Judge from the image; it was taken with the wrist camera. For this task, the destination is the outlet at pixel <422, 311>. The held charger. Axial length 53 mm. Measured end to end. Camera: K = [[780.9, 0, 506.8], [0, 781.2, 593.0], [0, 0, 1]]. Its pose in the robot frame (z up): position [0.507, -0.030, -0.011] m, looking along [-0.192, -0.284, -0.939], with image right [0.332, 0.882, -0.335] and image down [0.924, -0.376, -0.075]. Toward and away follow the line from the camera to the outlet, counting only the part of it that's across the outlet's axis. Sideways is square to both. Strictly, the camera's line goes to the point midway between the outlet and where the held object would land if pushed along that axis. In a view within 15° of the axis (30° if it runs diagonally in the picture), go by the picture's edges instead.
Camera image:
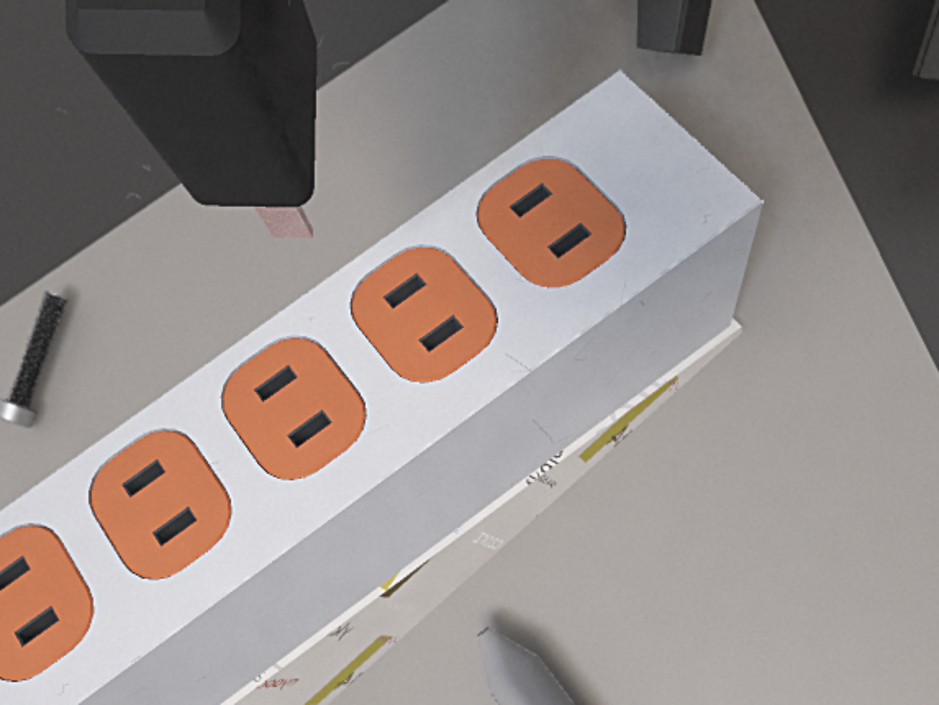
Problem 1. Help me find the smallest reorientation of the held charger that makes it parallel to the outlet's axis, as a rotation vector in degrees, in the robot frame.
[2, -15, 4]

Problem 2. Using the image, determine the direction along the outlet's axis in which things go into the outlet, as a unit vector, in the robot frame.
[0.09, -0.26, -0.96]

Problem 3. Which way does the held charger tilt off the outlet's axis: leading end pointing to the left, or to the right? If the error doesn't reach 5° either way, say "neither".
neither

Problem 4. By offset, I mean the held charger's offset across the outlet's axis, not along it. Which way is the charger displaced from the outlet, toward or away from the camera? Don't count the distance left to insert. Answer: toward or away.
away

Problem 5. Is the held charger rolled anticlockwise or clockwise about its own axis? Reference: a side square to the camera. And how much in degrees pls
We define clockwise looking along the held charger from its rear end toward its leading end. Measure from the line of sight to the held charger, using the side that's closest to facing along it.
Clockwise, 29°

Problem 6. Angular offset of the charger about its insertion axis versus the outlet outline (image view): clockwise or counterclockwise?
clockwise

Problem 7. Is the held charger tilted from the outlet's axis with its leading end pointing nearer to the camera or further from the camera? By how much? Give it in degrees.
Further, 16°

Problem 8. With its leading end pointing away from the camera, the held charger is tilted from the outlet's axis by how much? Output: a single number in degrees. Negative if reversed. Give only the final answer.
16

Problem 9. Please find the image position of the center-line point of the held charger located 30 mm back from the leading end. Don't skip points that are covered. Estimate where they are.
(228, 68)

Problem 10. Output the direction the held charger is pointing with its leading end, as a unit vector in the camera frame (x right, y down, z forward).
[0.00, 0.01, 1.00]

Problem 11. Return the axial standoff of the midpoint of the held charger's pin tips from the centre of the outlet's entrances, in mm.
30.6 mm

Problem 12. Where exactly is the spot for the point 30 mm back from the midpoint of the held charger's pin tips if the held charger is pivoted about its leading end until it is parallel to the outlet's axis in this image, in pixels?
(203, 16)

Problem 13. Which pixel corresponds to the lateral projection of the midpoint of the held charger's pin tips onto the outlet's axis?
(379, 196)

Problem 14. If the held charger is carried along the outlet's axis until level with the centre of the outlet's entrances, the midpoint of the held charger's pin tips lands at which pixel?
(353, 308)

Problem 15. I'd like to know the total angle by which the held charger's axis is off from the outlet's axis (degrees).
16°
